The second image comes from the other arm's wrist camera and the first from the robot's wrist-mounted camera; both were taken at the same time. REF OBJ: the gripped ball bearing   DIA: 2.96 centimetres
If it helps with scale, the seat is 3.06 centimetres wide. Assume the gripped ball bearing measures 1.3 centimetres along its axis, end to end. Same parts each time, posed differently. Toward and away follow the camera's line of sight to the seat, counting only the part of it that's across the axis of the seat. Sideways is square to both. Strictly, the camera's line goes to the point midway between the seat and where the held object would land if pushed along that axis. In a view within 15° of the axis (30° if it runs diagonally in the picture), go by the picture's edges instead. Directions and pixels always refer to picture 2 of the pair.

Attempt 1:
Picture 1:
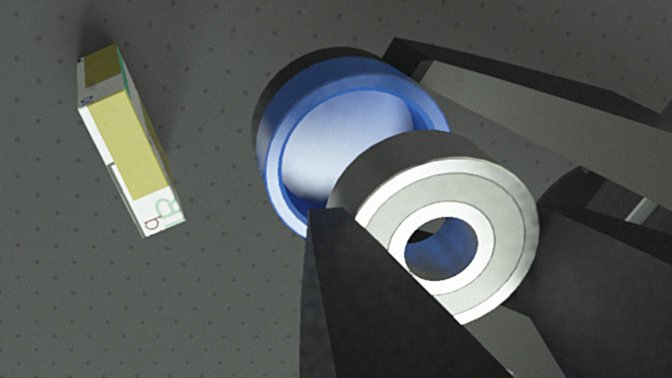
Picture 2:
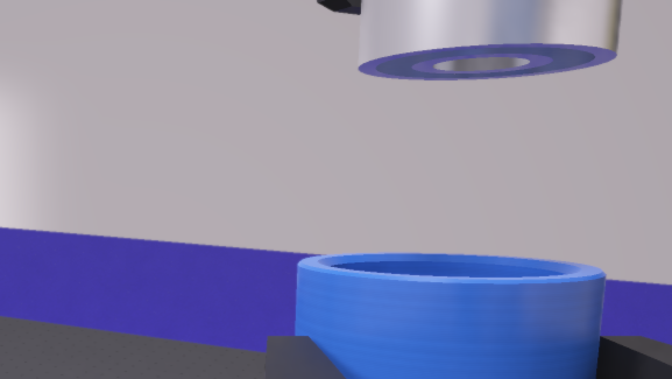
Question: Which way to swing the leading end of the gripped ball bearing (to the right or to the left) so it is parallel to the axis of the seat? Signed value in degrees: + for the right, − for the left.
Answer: 0.1
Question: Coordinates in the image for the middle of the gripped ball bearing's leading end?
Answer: (480, 64)
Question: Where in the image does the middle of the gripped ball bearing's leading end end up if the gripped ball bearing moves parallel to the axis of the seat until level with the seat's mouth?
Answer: (465, 265)

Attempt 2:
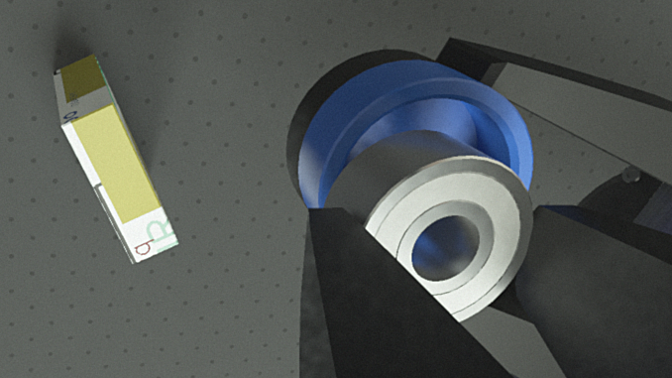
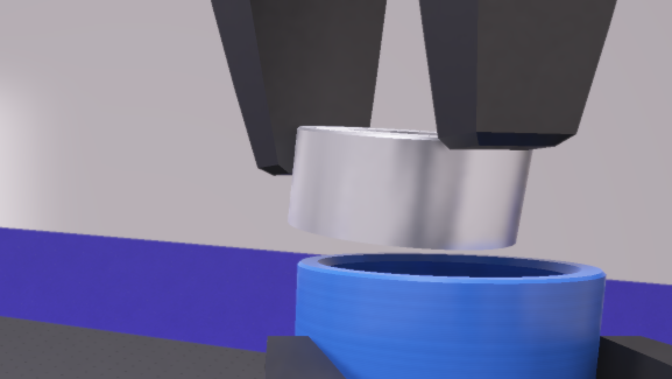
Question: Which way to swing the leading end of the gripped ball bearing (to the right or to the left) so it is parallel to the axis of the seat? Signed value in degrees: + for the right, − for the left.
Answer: 4.6
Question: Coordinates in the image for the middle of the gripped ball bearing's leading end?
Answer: (397, 229)
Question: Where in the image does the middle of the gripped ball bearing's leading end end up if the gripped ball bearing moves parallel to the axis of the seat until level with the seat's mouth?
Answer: (396, 261)

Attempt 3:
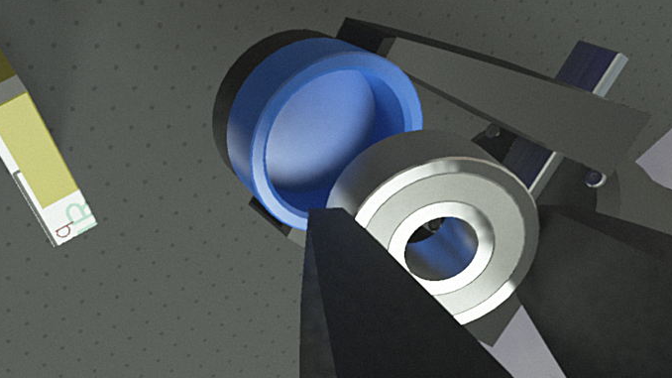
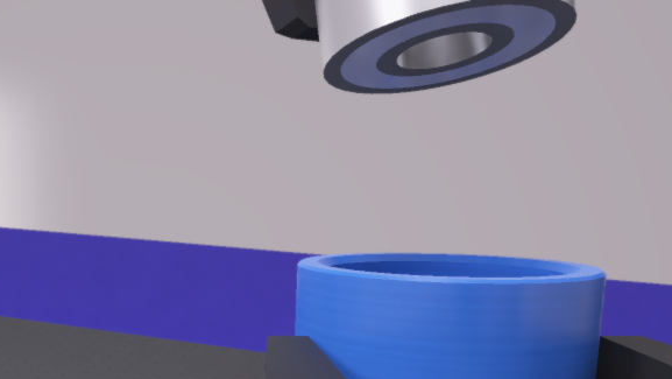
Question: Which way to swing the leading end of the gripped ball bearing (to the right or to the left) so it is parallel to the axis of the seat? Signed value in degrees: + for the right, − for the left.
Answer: -10.1
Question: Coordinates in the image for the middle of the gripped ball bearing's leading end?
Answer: (443, 51)
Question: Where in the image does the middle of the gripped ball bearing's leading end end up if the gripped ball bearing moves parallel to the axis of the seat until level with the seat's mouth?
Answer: (429, 264)

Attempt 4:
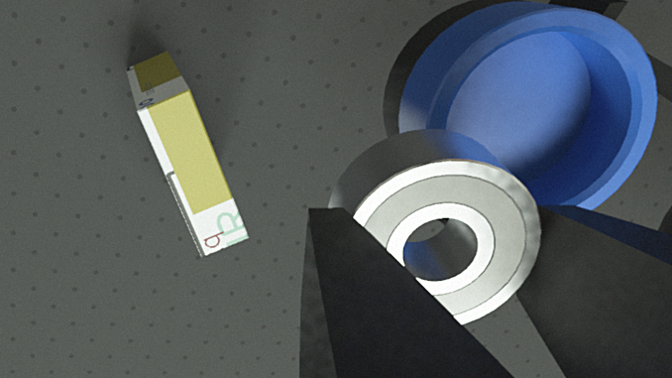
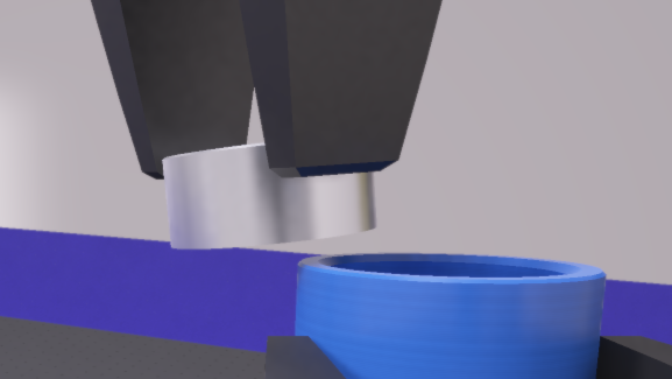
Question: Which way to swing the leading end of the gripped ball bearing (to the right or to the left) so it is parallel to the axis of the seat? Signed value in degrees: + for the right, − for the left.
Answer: -6.1
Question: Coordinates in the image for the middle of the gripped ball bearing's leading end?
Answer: (271, 236)
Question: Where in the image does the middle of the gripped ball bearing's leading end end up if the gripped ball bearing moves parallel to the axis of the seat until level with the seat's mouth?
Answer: (271, 256)
